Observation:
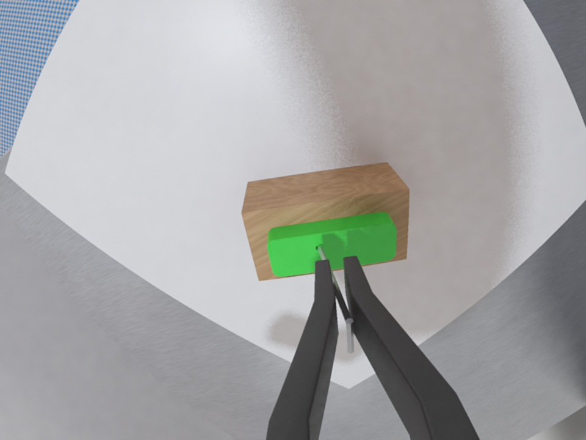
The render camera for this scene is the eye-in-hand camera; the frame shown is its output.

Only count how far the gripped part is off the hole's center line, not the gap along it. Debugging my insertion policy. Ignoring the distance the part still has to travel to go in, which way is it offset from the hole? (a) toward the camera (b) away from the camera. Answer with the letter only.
a
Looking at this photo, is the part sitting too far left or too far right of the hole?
It's sitting too far right.
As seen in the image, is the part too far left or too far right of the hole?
Too far right
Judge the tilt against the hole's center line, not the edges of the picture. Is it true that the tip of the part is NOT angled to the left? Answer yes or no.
no
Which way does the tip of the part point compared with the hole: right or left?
Left
